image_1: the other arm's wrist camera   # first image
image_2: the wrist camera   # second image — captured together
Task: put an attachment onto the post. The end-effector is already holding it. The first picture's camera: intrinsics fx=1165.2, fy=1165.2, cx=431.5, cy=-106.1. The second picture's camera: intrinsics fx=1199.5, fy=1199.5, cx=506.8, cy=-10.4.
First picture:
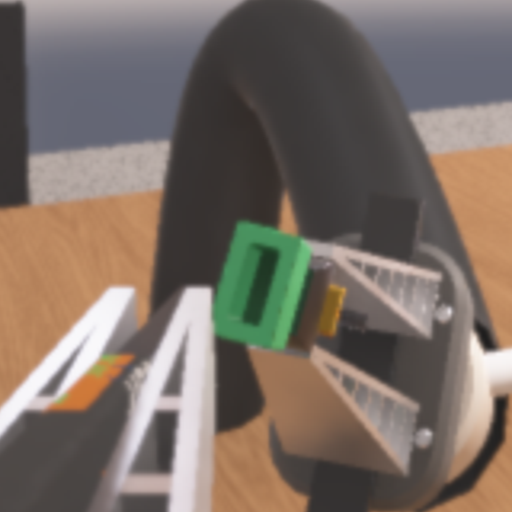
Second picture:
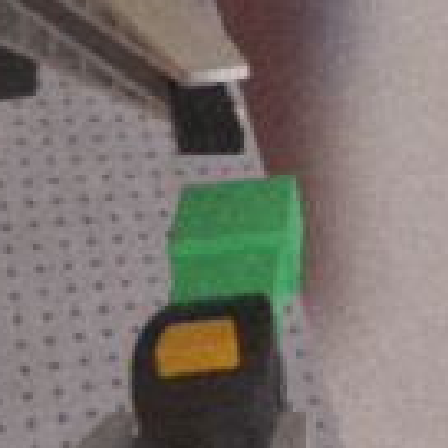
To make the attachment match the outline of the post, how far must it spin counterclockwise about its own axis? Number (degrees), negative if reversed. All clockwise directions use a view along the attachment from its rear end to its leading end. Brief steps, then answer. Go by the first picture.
Across its leading end, its midline runs from [237, 341] to [270, 228]
Matched to the post, that would run from [251, 343] to [257, 227]
So it's rolled about 14° counterclockwise
Answer: -14

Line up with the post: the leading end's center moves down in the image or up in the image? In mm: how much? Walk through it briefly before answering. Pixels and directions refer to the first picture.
Leading end at [254, 284], post at [195, 329]
Gap along the axis ≈ 29.8 mm
Pushed straight on, it lands at [222, 328]
Its miss has a component of 0.8 px up in the image
Scale that way ≈ 7.4 px/mm
Offset = 0.8 / 7.4 = 0.1 mm
Answer: 0.1 mm down

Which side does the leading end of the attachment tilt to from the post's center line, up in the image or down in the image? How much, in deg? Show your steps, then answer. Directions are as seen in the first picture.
Leading end at [254, 284]
50 mm back along its center line: [289, 299]
If it were straight, that would be at [290, 233]
The difference has a component of 64.7 px down in the image
At about 4.99 px/mm, that's 64.7 / 4.99 = 13.0 mm
Its rear end leans asin(13.0 / 50) = 15° that way, so its leading end points up in the image
Answer: 15° up

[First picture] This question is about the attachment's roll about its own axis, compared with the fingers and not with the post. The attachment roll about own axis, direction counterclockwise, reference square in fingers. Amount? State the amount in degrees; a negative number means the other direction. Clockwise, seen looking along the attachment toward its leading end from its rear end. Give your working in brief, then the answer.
Across its leading end, its midline runs from [237, 341] to [270, 228]
Square in the fingers, that would run from [241, 342] to [266, 227]
So it's rolled about 4° counterclockwise
Answer: 4

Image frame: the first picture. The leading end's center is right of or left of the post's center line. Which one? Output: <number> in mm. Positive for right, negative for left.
3.8
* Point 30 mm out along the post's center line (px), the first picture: [231, 284]
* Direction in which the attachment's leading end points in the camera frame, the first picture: [0.00, -0.37, -0.93]
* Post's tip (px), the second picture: [211, 143]
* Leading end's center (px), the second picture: [243, 209]
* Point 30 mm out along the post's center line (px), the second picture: [240, 229]
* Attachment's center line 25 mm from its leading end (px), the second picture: [227, 296]
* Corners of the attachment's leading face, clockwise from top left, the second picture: [181, 185], [294, 172], [303, 232], [191, 244]
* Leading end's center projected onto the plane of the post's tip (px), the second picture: [214, 125]
